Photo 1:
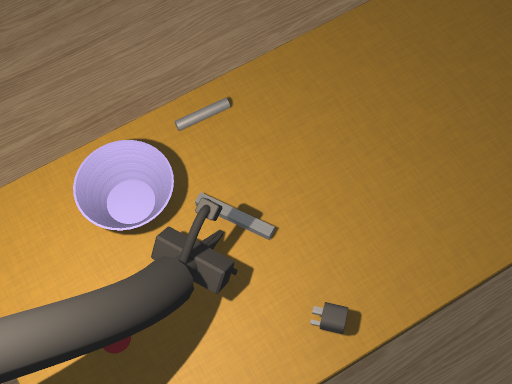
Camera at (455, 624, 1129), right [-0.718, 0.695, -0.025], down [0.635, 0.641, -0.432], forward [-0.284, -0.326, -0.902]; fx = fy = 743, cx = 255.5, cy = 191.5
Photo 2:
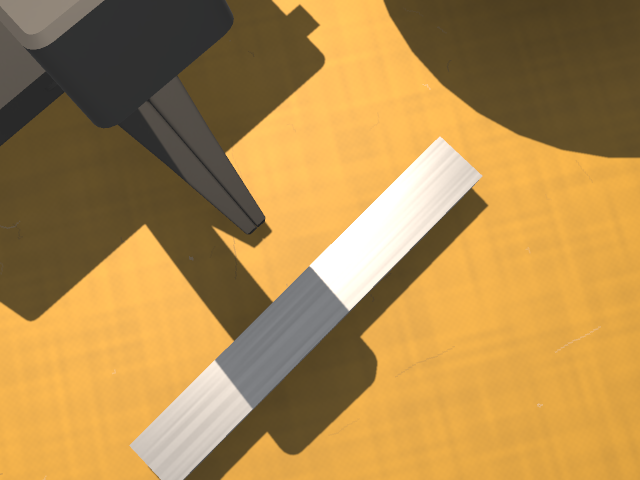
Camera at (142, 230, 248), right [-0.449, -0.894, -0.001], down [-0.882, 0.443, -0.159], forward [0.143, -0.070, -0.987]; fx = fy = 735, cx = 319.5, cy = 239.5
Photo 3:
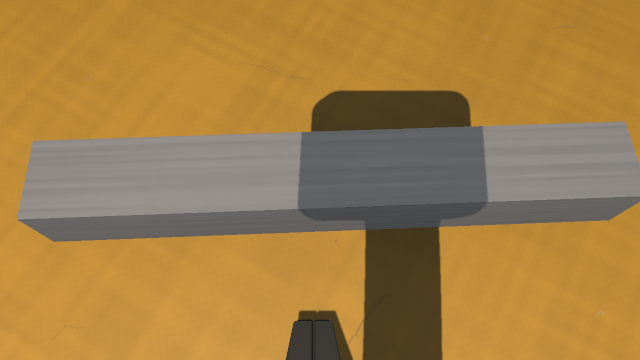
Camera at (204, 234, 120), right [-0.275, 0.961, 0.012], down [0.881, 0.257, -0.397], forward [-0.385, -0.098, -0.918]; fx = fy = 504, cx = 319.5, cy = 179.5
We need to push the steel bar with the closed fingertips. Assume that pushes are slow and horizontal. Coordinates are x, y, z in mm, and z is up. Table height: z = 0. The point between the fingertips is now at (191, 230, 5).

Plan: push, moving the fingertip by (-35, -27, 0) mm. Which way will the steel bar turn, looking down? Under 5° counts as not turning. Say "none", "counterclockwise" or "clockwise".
clockwise
